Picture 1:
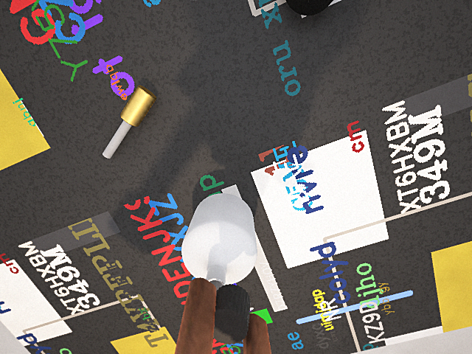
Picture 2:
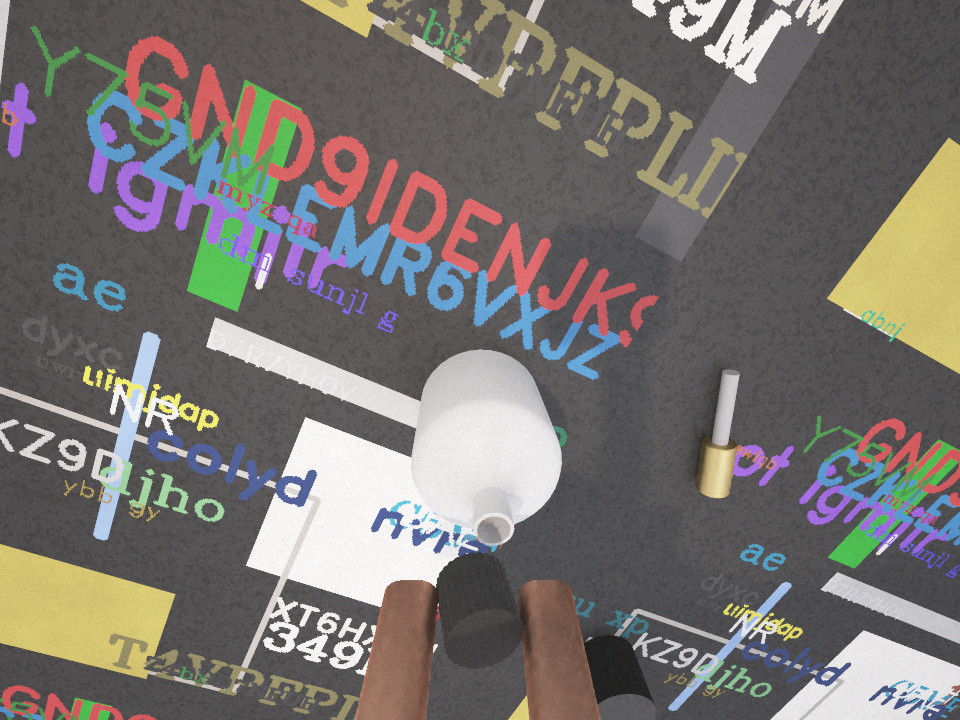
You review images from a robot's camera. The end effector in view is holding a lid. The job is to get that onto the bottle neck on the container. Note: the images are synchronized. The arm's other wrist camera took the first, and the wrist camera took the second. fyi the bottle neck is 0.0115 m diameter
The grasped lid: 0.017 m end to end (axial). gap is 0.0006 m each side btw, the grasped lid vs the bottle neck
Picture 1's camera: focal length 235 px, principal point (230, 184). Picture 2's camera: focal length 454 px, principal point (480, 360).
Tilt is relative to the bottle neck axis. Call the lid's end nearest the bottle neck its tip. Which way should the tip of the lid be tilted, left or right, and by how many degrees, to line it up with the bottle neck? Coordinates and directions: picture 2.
Right, 9 degrees
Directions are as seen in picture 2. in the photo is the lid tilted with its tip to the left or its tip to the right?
left
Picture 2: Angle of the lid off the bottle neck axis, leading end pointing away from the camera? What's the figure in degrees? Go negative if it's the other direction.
-1
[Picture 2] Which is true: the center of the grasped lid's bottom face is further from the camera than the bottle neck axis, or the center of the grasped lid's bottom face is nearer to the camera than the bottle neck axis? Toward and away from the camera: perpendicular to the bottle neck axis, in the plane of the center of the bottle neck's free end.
further
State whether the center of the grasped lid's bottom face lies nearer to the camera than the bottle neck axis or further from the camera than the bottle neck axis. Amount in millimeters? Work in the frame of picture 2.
further, 7.2 mm
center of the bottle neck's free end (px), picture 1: (214, 287)
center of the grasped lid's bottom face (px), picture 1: (232, 300)
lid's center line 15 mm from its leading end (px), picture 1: (227, 323)
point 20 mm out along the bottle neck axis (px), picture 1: (210, 318)
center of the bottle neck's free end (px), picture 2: (493, 530)
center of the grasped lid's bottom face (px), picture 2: (471, 580)
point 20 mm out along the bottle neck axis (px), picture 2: (500, 589)
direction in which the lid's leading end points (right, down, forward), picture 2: [-0.20, -0.35, 0.91]
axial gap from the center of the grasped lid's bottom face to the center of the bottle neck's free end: 9.8 mm
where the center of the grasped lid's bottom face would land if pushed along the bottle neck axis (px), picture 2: (470, 552)
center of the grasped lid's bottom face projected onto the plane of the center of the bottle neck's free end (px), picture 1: (232, 285)
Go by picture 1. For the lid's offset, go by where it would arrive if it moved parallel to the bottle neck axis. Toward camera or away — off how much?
1.9 mm toward the camera.
